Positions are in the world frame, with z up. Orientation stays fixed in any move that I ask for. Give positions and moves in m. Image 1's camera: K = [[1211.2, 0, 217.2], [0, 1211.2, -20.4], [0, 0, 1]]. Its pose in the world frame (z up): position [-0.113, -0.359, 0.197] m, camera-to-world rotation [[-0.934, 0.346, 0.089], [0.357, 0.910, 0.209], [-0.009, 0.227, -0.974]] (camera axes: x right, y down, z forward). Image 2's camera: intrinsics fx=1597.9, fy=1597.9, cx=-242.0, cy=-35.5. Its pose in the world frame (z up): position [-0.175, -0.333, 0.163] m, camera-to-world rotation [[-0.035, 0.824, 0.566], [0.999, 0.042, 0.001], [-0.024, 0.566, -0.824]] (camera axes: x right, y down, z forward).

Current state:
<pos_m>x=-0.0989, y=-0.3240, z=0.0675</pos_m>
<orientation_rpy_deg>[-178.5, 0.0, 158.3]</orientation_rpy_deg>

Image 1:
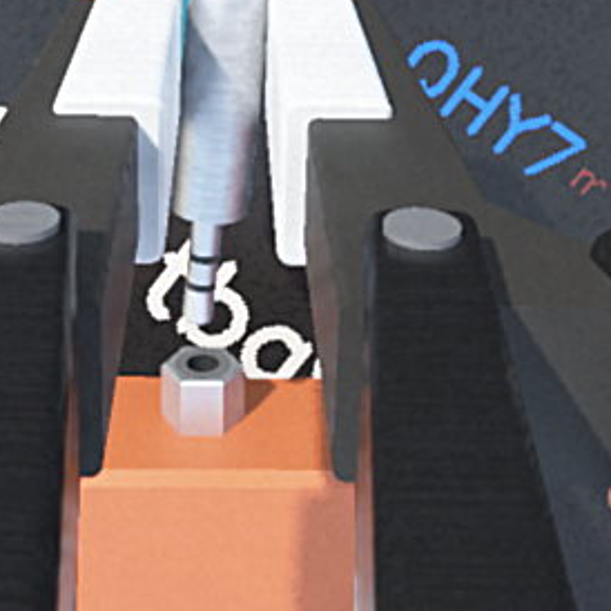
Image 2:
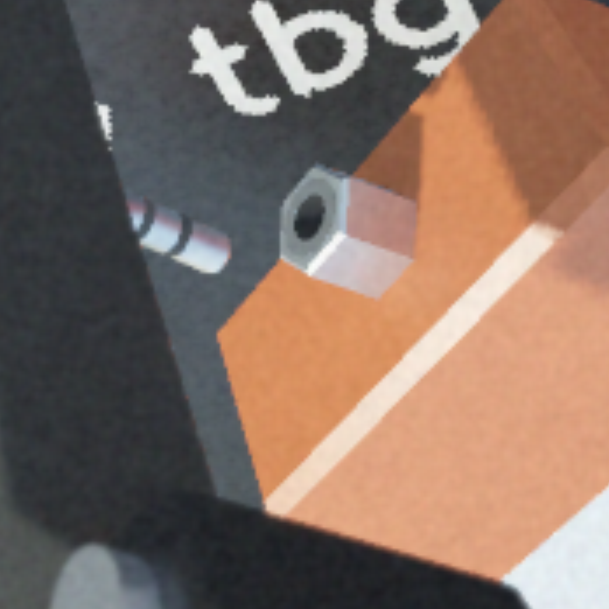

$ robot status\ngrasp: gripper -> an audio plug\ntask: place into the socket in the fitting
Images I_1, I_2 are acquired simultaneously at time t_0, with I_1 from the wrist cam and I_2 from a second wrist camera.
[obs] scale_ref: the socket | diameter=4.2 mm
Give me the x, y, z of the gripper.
x=-0.0989, y=-0.3240, z=0.0675
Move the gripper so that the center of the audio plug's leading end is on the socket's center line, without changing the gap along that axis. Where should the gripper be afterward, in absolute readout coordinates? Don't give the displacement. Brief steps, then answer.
Now at x=-0.0989, y=-0.3240, z=0.0675
Move by x=-0.0004, y=0.0001, z=-0.0086
x: -0.0989 - 0.0004 = -0.0993
y: -0.3240 + 0.0001 = -0.3239
z: 0.0675 - 0.0086 = 0.0589
Answer: x=-0.0993, y=-0.3239, z=0.0589
